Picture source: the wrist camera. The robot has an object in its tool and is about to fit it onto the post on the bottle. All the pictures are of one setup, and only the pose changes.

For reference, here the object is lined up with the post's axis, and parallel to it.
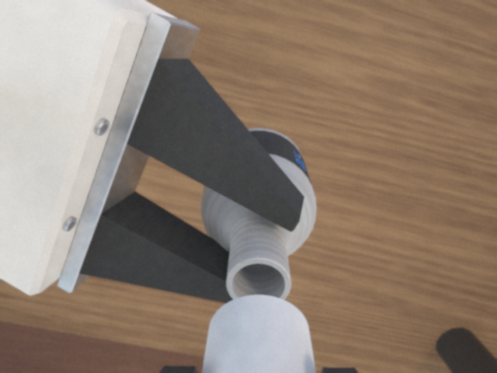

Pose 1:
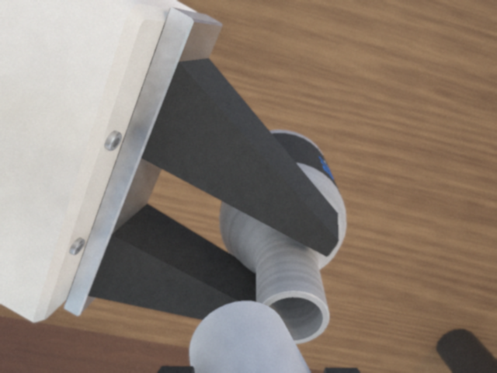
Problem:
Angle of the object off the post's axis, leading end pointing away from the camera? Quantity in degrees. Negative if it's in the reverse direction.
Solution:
13
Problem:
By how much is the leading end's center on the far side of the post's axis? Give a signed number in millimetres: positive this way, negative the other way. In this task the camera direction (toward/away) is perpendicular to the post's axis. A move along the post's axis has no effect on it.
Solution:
2

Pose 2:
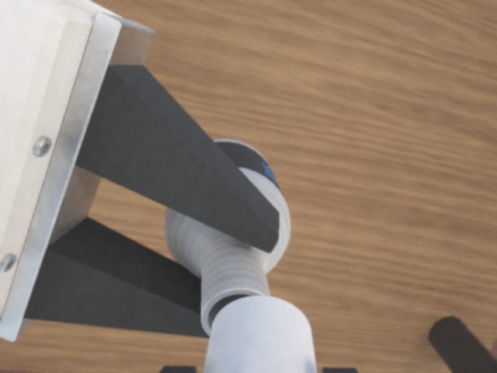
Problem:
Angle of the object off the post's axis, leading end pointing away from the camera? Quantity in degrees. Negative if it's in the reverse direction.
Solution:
2
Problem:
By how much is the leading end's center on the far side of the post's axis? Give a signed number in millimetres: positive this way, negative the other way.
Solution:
2

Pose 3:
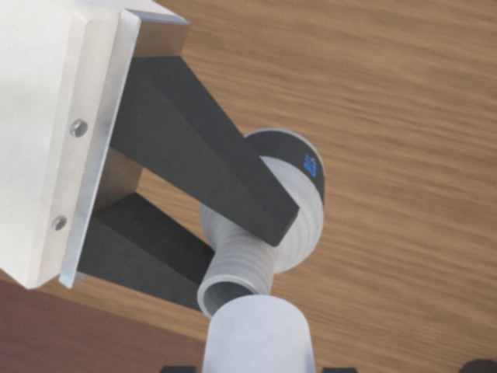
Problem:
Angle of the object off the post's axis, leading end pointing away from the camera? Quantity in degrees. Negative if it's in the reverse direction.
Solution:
3

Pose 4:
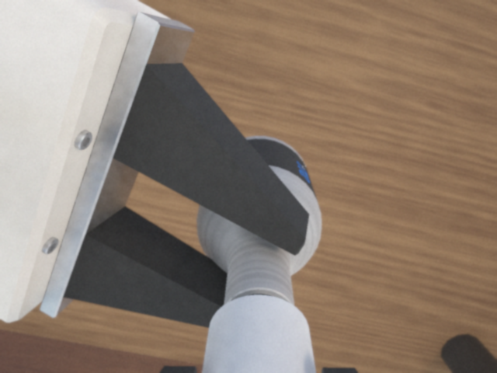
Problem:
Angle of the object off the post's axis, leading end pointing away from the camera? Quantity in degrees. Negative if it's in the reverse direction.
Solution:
0
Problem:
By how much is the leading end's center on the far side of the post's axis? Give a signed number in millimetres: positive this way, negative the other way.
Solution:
0

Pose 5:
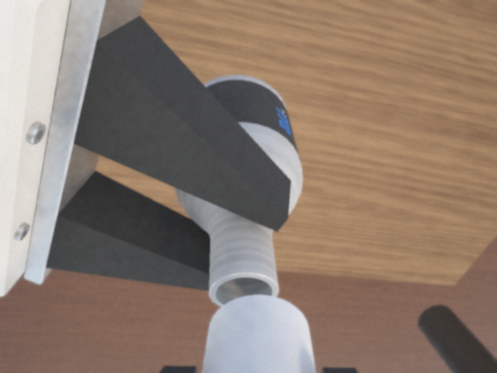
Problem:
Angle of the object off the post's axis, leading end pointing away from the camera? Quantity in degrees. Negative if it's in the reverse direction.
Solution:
18
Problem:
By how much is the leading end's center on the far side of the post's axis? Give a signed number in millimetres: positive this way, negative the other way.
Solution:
-1

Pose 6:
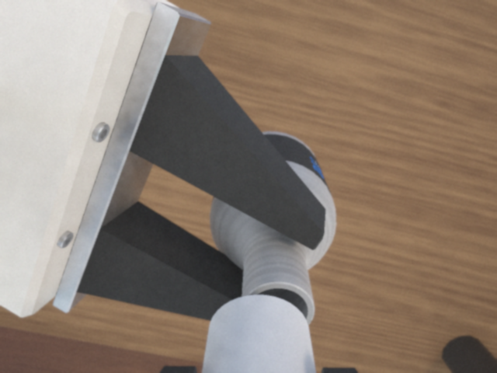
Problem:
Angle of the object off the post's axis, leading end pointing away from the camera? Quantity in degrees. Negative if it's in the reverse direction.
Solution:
0
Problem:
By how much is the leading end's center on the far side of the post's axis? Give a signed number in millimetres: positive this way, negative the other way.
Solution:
2

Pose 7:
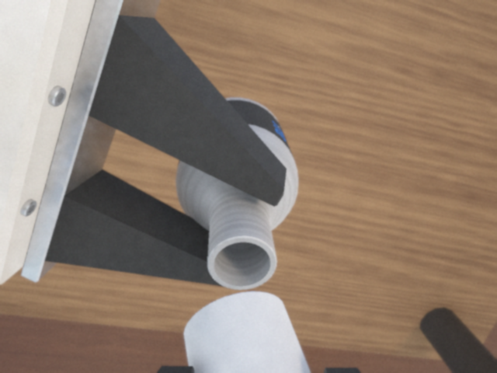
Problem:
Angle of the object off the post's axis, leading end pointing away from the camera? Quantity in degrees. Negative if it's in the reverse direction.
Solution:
-12
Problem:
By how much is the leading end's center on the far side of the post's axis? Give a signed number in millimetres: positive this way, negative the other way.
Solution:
4
